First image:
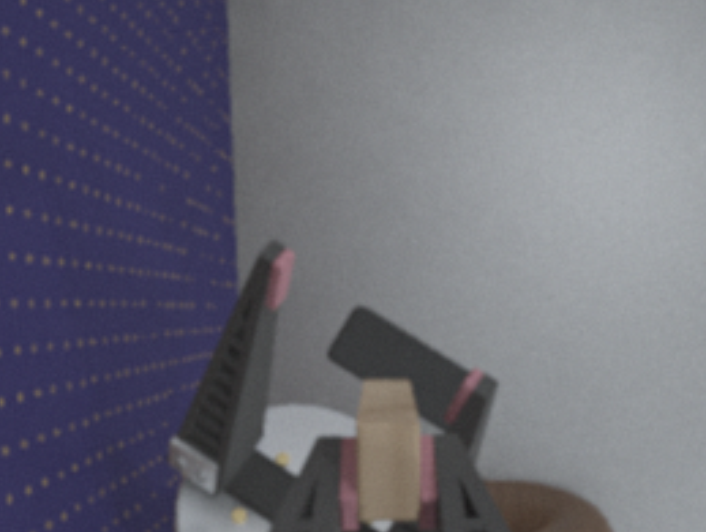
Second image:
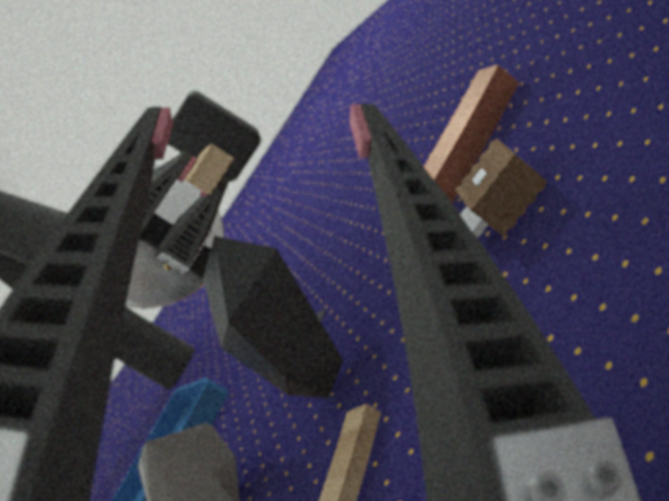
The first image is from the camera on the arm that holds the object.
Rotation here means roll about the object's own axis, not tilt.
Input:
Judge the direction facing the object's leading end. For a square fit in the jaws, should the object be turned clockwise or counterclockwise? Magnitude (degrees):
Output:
0°
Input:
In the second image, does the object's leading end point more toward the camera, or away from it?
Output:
Toward
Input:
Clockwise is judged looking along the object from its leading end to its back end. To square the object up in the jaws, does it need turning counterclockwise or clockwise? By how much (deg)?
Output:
0°
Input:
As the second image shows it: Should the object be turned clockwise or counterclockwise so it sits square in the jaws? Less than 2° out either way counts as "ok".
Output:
ok
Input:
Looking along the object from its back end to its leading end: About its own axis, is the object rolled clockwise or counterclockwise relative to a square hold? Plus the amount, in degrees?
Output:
0°
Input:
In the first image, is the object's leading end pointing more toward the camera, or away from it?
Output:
Away
